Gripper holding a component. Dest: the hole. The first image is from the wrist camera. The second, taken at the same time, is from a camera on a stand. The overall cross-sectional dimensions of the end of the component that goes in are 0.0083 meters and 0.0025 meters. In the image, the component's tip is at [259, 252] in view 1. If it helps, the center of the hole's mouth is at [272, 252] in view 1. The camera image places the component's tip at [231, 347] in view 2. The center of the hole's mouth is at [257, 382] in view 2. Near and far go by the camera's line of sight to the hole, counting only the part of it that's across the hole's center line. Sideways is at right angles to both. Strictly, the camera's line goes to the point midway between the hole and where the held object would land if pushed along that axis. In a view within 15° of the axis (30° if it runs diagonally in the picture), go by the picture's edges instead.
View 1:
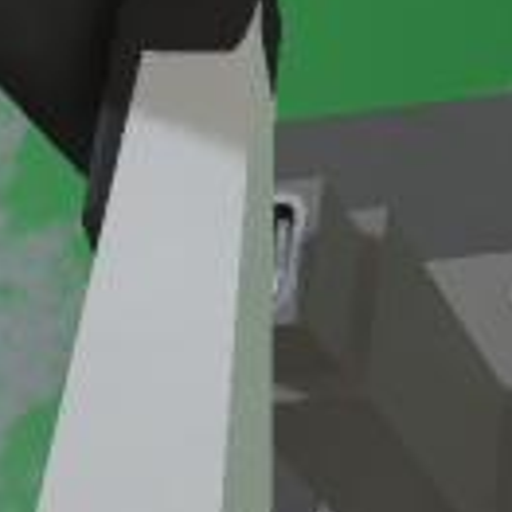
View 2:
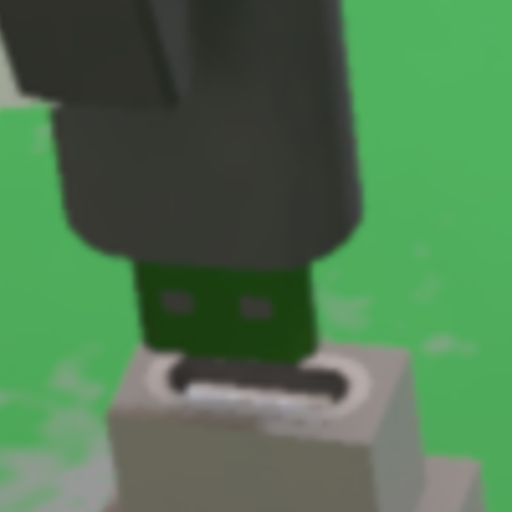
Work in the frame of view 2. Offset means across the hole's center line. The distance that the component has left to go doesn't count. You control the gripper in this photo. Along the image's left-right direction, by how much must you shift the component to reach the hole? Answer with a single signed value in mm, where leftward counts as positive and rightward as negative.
-1 mm

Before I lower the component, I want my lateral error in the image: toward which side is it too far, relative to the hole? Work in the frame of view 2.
The left.

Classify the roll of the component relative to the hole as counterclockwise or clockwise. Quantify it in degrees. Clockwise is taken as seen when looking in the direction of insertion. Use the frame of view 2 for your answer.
3° counterclockwise

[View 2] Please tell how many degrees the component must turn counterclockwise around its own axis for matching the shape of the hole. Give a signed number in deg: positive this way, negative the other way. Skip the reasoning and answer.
-3

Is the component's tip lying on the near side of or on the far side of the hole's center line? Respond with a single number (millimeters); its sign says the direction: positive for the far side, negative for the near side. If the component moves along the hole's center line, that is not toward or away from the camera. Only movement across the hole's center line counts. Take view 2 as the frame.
+1

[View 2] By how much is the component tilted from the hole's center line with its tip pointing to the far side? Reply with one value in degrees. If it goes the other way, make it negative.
-2
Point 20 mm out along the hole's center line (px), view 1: [157, 100]
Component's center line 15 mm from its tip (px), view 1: [166, 141]
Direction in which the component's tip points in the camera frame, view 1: [0.31, 0.57, 0.76]
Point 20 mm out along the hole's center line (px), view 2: [205, 25]
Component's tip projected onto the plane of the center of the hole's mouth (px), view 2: [236, 378]
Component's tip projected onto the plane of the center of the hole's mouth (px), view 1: [269, 264]

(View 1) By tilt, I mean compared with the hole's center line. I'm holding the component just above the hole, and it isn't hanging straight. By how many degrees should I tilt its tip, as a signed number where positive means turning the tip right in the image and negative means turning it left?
-2°

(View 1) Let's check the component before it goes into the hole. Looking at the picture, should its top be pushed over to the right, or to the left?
Right
